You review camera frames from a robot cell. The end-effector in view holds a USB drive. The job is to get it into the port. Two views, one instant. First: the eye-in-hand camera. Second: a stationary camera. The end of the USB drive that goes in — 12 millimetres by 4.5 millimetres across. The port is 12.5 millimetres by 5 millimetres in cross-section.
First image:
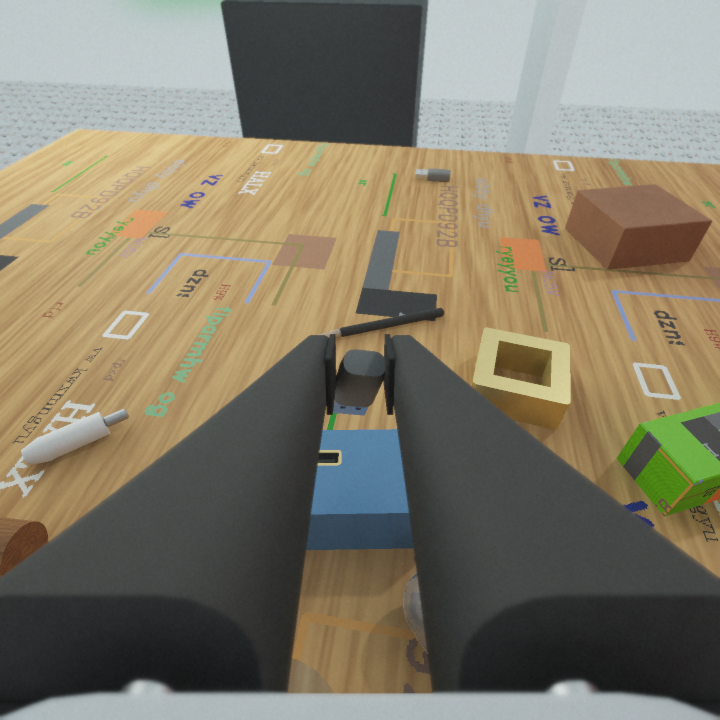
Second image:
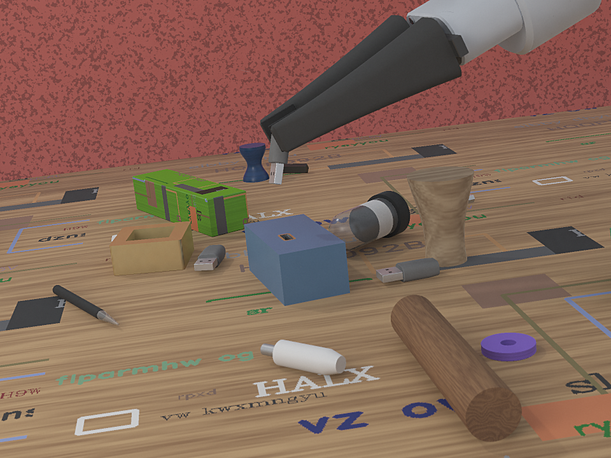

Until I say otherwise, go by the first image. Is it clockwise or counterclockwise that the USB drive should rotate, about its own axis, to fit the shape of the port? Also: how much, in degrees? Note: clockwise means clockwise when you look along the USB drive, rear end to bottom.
Counterclockwise, 1 deg
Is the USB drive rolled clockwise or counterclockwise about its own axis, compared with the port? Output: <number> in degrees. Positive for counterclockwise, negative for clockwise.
-1
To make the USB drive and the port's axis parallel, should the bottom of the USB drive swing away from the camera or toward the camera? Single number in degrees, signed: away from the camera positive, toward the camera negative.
-17
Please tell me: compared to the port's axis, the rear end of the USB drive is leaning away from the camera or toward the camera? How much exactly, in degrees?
Toward, 17 deg
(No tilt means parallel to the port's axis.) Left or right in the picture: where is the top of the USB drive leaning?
Right
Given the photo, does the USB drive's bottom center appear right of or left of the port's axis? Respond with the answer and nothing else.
Right
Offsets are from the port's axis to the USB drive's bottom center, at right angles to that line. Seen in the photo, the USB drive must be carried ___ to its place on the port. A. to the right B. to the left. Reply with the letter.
B
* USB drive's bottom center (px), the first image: (348, 408)
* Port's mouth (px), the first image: (323, 457)
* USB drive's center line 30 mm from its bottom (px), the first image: (362, 368)
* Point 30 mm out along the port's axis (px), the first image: (318, 408)
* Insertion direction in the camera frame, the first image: [0.00, 0.72, 0.69]
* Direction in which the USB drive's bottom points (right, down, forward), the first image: [-0.17, 0.49, 0.85]
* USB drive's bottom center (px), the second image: (275, 184)
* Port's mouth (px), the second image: (286, 237)
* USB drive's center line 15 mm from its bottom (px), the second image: (278, 157)
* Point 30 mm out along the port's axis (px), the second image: (281, 185)
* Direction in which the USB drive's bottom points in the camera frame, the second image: [-0.12, 0.99, 0.02]
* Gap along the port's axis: 2.92 cm
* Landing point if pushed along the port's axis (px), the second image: (280, 233)
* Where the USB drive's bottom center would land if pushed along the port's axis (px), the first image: (349, 456)
